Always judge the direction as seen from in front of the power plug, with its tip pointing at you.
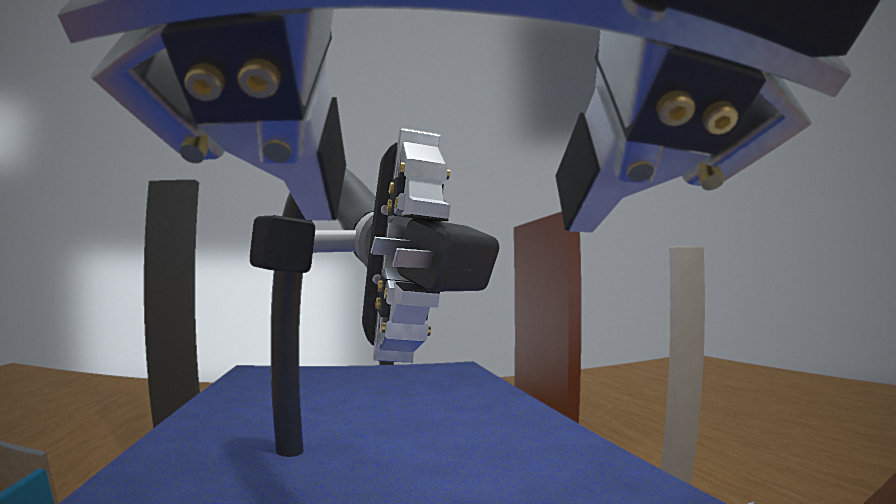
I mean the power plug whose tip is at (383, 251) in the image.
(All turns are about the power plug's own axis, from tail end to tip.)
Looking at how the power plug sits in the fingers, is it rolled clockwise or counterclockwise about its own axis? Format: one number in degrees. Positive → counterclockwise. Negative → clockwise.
-13
